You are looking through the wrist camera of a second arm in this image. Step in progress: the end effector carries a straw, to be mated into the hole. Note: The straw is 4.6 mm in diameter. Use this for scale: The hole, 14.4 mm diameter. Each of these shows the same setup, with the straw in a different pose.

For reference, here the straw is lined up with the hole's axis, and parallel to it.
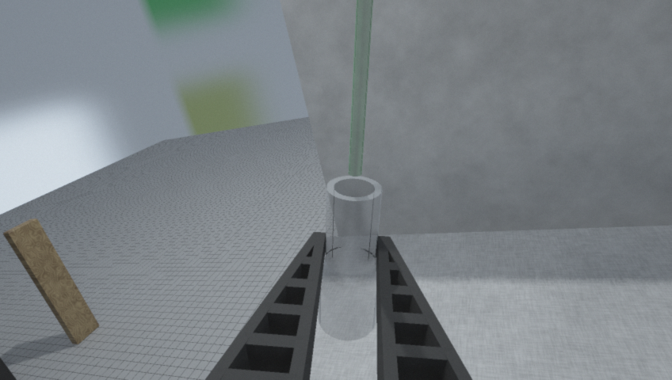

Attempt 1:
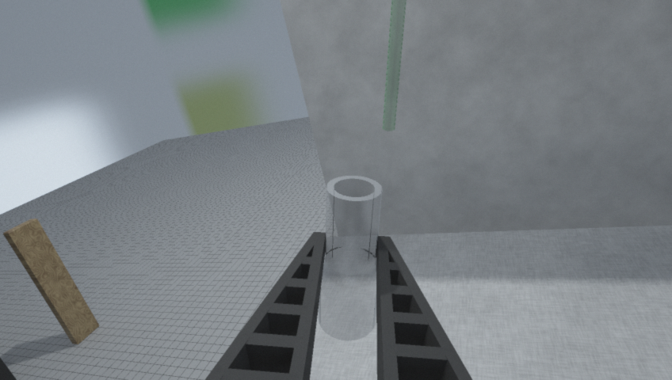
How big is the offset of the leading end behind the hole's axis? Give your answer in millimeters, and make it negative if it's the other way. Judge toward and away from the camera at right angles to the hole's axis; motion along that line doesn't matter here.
18.8

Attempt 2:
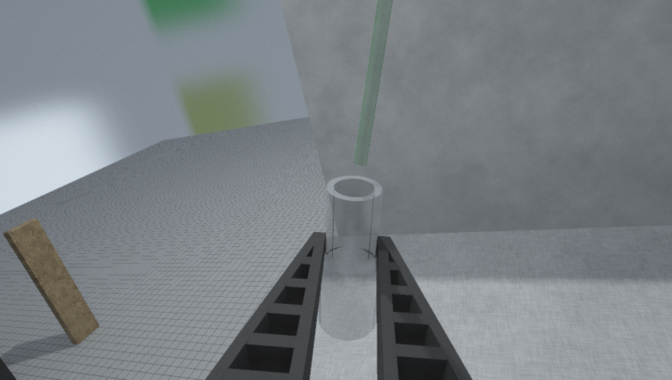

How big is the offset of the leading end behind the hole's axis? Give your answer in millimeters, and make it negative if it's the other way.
2.6

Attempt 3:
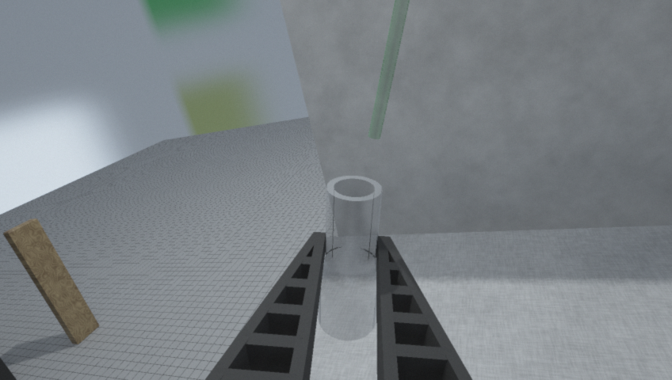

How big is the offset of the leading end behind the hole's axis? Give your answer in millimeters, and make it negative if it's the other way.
18.9

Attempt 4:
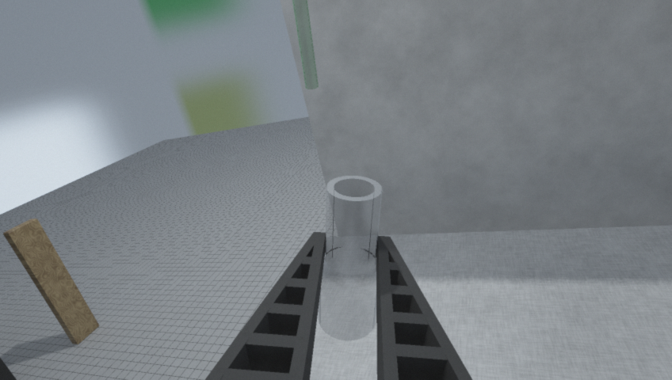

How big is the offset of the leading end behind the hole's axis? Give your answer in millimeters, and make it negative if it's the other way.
18.8

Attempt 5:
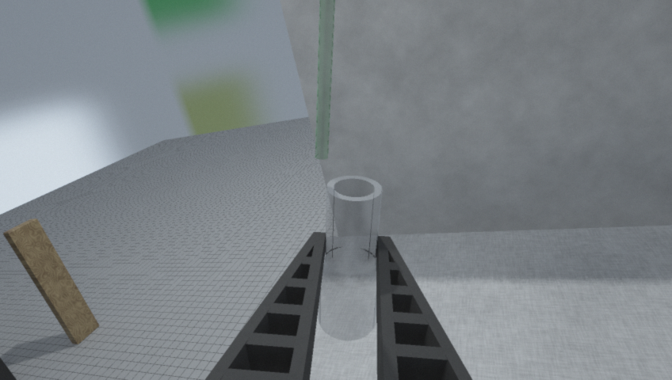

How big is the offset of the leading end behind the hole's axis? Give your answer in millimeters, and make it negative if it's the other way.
6.4

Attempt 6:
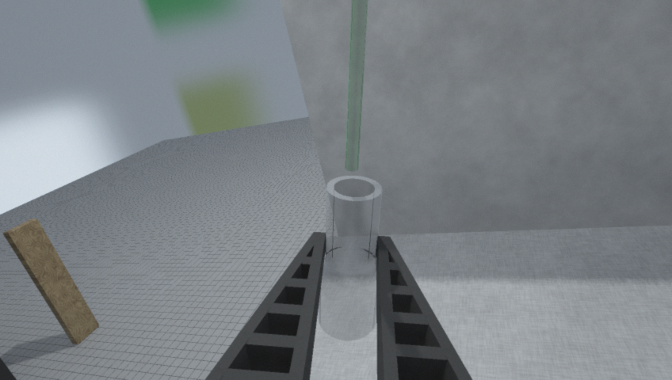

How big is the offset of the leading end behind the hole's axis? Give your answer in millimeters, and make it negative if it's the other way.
0.9
